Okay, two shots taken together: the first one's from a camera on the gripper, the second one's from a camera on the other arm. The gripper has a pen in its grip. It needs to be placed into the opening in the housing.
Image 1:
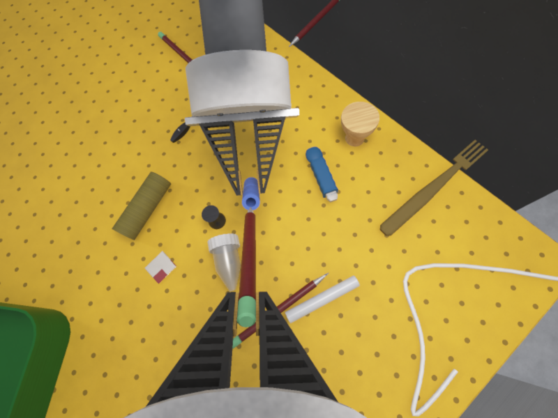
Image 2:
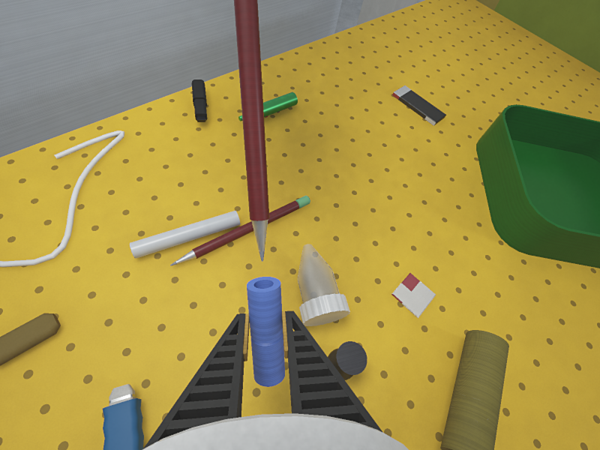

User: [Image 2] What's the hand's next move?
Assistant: It's lined up and straight, so push it straight in.
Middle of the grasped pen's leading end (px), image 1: (250, 207)
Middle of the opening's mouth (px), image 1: (250, 202)
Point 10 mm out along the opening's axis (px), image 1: (250, 206)
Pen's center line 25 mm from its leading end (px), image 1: (250, 220)
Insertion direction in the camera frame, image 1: [-0.08, -0.39, 0.92]
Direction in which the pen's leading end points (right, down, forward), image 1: [-0.08, -0.39, 0.92]
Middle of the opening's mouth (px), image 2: (263, 284)
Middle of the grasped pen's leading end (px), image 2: (262, 261)
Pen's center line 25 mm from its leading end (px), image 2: (258, 203)
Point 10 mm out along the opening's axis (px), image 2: (262, 262)
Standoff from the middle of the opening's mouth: 11 mm
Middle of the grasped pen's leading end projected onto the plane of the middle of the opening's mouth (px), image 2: (263, 284)
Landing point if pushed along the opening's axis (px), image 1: (250, 202)
